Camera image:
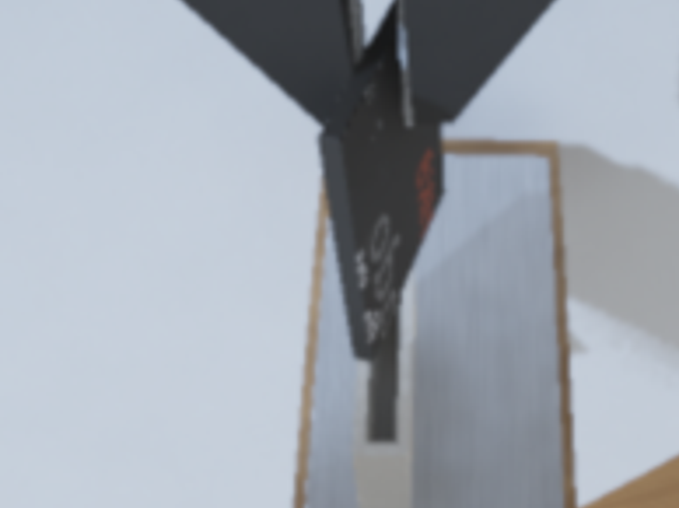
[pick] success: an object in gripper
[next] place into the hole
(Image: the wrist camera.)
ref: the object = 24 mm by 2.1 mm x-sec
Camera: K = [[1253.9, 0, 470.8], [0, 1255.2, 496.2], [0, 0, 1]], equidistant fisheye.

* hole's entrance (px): (384, 348)
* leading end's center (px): (401, 272)
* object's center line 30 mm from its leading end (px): (380, 60)
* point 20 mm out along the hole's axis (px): (378, 237)
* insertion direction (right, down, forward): [-0.03, 0.47, 0.88]
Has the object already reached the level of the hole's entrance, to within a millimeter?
no
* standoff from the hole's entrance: 14.3 mm
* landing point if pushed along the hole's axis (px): (403, 349)
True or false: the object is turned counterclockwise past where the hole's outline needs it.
False
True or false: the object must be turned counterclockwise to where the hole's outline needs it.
True
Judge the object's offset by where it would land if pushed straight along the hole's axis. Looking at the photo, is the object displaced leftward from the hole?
No
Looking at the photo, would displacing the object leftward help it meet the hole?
Yes
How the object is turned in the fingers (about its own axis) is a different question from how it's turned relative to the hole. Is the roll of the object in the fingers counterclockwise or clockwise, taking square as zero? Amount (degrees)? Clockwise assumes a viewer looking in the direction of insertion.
clockwise, 17°
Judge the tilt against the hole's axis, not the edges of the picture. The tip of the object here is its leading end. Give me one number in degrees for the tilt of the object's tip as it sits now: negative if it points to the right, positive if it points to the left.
-2°
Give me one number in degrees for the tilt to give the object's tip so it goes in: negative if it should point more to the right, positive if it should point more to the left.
+2°
